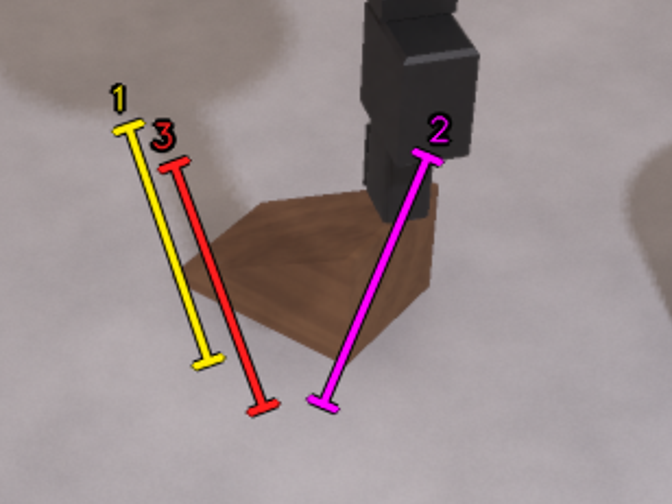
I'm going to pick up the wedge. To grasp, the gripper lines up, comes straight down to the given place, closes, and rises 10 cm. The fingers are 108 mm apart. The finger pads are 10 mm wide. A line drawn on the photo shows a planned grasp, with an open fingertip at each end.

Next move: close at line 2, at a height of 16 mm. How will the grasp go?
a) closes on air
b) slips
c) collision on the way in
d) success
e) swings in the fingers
d
